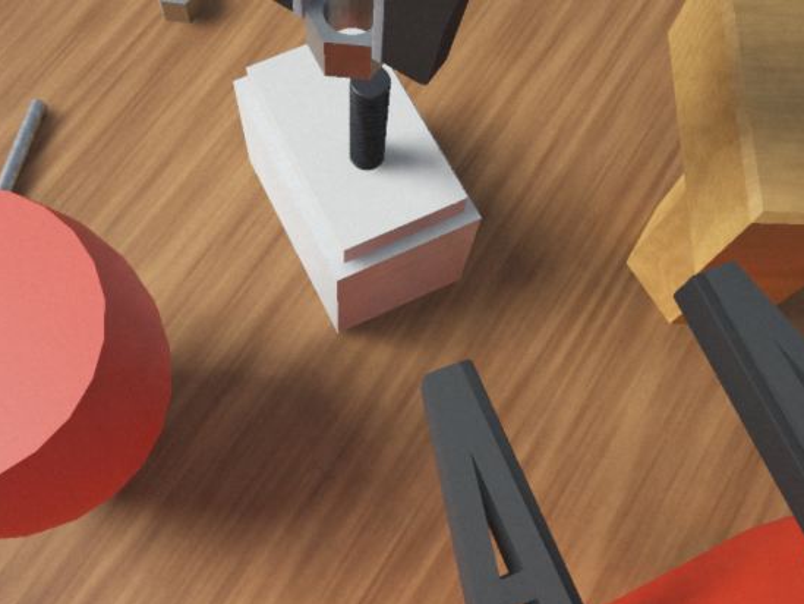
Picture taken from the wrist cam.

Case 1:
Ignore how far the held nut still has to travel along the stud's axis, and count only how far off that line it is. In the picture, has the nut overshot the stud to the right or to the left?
It has overshot to the left.
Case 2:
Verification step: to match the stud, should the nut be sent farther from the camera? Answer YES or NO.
YES
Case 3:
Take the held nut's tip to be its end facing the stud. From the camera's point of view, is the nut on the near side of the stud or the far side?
The near side.
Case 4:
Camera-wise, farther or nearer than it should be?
Nearer
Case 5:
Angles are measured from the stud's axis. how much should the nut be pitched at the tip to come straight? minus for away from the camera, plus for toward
-2°
